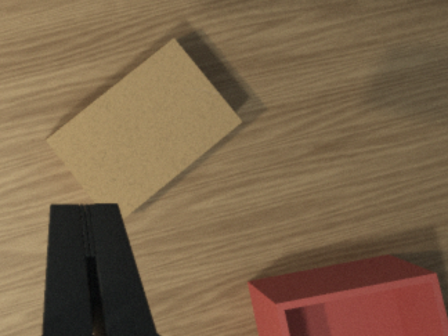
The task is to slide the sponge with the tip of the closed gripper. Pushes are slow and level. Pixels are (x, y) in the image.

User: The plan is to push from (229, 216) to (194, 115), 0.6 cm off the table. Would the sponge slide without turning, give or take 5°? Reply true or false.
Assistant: false
